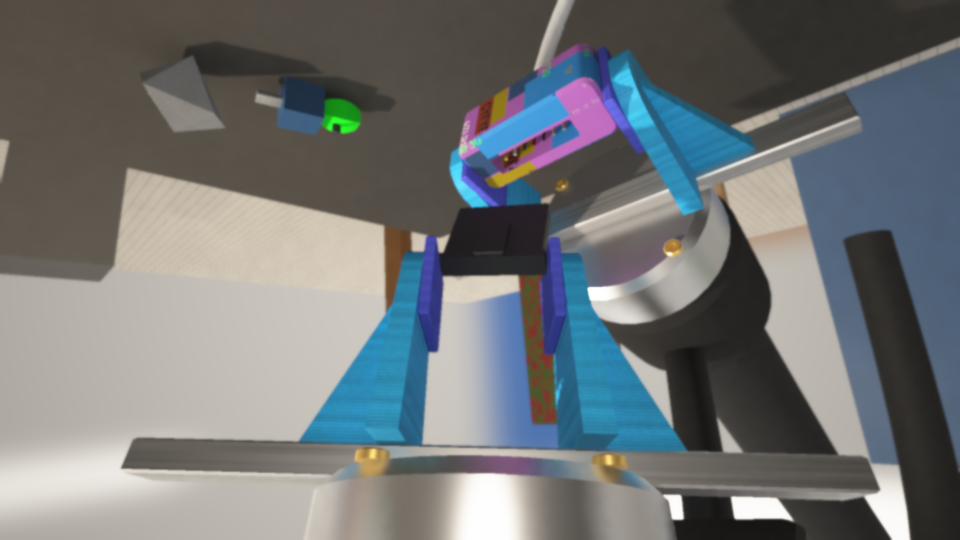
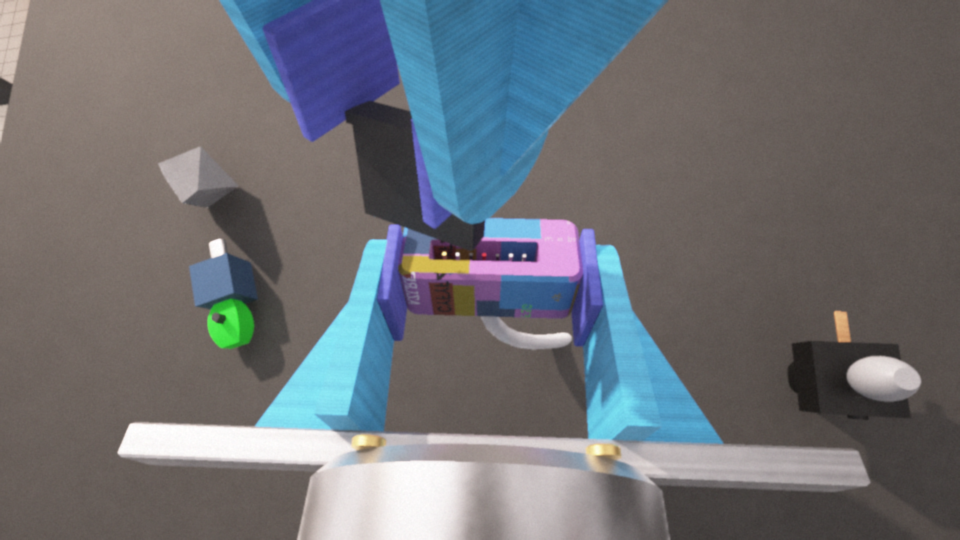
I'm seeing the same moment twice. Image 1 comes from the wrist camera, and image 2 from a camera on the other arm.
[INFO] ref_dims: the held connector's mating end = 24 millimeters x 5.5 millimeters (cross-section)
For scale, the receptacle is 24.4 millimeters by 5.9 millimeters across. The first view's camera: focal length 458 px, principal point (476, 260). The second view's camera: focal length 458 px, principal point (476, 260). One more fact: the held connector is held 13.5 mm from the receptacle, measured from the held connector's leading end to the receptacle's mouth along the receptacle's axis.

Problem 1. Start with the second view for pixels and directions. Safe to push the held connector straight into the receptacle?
No. Swing the held connector's rear end 3.7° left and 11.2° closer to the camera, pivoting on its leading end. Twist it 24.9° counterclockwise, as seen from its rear end. Shift the held connector 12.2 mm right and 3.5 mm farther from the camera. Then slide it straight in.

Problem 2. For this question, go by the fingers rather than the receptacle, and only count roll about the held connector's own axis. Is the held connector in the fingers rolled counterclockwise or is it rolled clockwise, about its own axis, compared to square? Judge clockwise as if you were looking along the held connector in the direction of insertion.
Counterclockwise
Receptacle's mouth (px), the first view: (533, 148)
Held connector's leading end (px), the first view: (504, 213)
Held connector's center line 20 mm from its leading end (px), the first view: (491, 264)
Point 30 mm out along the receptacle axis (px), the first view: (529, 236)
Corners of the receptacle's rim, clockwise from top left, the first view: (490, 161), (569, 118), (581, 135), (502, 174)
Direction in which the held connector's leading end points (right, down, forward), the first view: [0.20, -0.66, 0.72]
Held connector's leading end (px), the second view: (423, 225)
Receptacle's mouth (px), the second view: (484, 250)
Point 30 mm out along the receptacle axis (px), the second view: (485, 140)
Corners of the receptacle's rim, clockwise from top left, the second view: (430, 239), (538, 241), (539, 262), (428, 259)
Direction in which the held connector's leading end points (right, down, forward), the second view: [-0.04, 0.75, 0.66]
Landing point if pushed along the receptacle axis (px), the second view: (429, 266)
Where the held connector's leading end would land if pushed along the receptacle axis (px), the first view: (508, 178)

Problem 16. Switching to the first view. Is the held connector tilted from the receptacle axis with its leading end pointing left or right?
Right

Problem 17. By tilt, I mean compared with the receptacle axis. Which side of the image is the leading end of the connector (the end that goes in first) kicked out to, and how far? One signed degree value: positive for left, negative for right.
-5.1°
